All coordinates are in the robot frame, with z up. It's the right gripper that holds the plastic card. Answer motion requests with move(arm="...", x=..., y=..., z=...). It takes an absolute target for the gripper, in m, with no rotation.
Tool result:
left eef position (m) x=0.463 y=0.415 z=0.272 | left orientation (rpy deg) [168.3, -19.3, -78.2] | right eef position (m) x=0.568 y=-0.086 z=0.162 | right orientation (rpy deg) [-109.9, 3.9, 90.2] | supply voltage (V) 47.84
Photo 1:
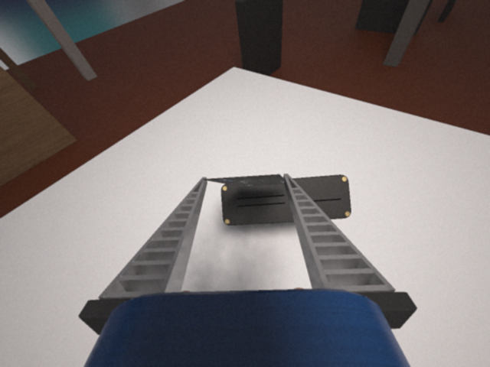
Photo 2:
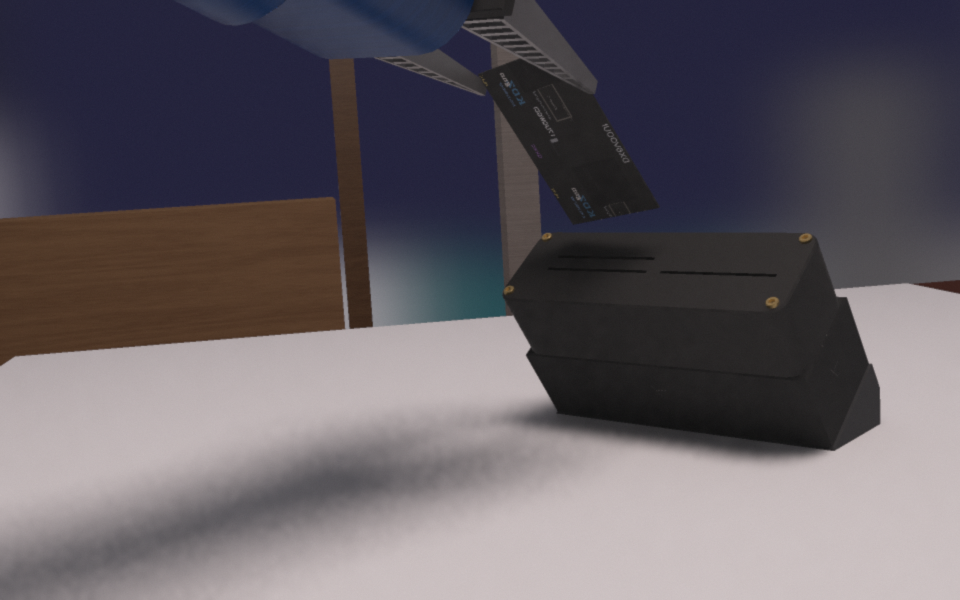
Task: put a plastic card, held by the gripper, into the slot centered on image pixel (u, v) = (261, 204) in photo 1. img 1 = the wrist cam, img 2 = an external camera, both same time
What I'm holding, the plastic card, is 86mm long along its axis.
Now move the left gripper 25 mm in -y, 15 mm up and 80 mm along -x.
move(arm="left", x=0.383, y=0.390, z=0.287)
